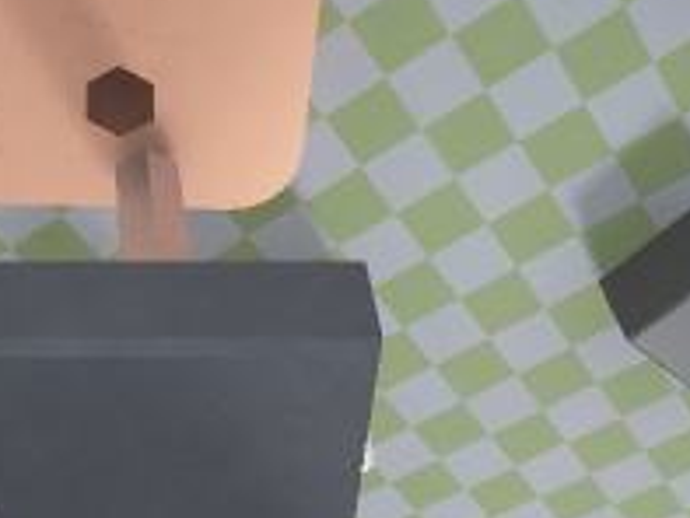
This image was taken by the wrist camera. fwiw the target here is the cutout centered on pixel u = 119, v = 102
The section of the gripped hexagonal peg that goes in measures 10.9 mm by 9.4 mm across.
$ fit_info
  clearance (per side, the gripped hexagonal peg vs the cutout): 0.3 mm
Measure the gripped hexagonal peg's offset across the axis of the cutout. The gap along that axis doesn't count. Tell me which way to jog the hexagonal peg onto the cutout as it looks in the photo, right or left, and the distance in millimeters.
Left, 5 millimeters

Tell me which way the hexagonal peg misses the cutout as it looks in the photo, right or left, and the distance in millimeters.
Right, 5 millimeters

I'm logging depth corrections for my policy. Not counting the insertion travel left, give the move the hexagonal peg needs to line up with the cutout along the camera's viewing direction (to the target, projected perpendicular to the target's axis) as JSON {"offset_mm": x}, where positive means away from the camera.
{"offset_mm": -11}

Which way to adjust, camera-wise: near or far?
Near.

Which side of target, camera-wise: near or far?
Far.

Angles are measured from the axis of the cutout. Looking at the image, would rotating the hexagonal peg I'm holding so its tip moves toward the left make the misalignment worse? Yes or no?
Yes
